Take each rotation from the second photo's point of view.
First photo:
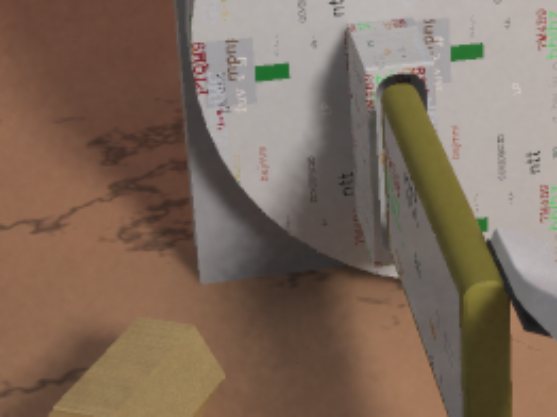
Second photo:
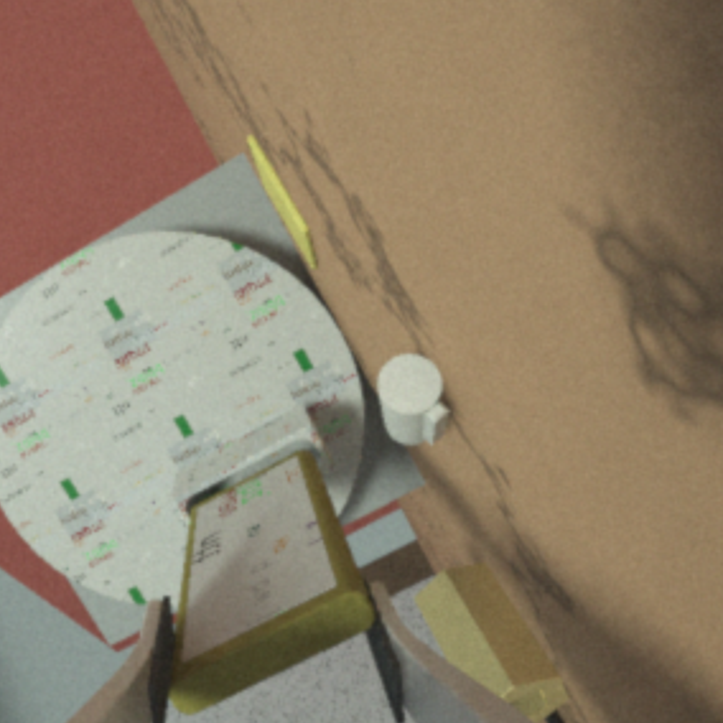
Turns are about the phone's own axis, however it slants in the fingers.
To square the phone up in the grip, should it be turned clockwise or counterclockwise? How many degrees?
24° clockwise
